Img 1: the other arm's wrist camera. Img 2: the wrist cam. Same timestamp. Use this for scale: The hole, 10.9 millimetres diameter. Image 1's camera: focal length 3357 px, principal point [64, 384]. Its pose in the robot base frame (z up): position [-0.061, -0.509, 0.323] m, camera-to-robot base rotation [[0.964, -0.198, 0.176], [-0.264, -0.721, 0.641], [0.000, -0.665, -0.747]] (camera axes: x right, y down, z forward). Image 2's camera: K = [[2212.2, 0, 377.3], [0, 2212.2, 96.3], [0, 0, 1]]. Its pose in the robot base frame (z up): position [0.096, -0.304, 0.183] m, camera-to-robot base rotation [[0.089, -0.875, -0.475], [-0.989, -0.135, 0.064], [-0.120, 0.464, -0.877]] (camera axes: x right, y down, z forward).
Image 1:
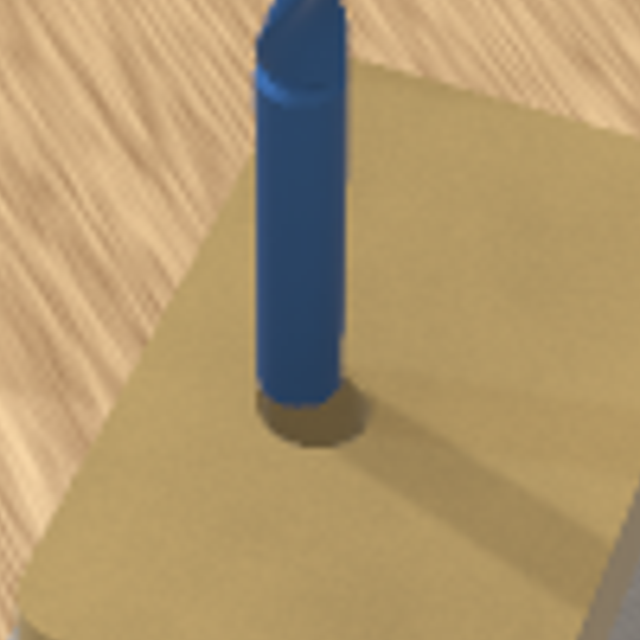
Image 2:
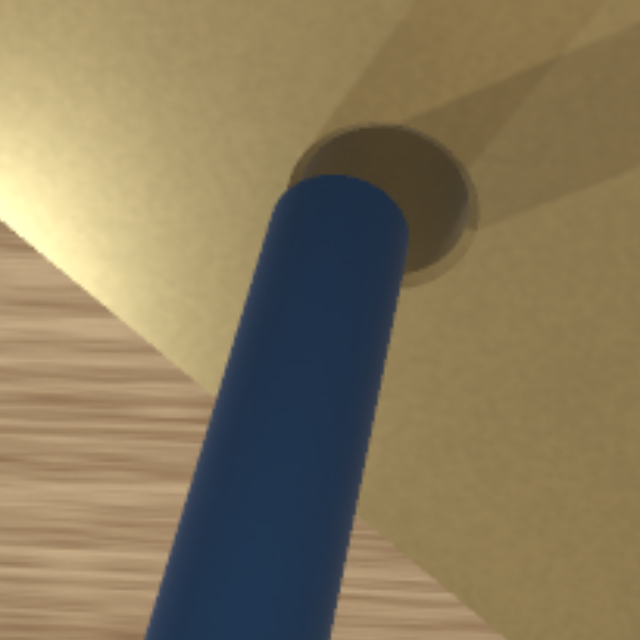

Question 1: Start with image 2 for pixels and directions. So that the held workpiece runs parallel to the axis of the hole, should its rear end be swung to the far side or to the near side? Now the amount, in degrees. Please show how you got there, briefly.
If it were straight, the held workpiece would be seen about 32° from end-on
It's seen about 35° from end-on
Its rear end leans 35 - 32 = 3° to the far side, so its leading end points to the near side
Answer: Near side, 3°

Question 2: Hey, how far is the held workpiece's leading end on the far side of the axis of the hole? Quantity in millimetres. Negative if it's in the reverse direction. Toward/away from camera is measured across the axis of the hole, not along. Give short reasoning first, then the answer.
Image 2: leading end at [341, 226], hole at [382, 207]
Image 1: leading end at [299, 380], hole at [315, 403]
Let g be the gap along the axis, d the offset away from image 2's camera, and s the offset to the right in image 2
s ≈ -2.2 mm
In image 2 it looks 1.7 mm out along the axis: 0.52 g + 0.85 d + 0.01 s = 1.7
In image 1 it looks 2.2 mm out along the axis: 0.66 g - 0.19 d - 0.72 s = 2.2
Solving: g = 1.3 mm, d = 1.2 mm
Answer: +1.2

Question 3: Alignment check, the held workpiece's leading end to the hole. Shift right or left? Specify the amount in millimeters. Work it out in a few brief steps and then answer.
Leading end at [341, 226], hole at [382, 207]
Gap along the axis ≈ 1.3 mm
Pushed straight in, it lands at [343, 215]
Its miss has a component of 35.3 px left
Scale that way ≈ 15.82 px/mm
Offset = 35.3 / 15.82 = 2.2 mm
Answer: Right, 2.2 mm
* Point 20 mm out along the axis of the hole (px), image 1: [326, 269]
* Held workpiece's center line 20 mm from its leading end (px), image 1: [300, 247]
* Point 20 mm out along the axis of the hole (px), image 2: [339, 392]
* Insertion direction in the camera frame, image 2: [0.12, -0.46, 0.88]
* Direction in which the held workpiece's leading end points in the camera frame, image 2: [0.12, -0.51, 0.85]
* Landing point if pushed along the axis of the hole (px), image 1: [299, 389]

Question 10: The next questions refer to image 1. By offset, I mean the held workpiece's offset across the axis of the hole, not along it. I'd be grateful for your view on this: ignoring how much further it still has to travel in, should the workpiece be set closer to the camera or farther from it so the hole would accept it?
closer

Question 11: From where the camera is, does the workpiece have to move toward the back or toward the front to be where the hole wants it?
front
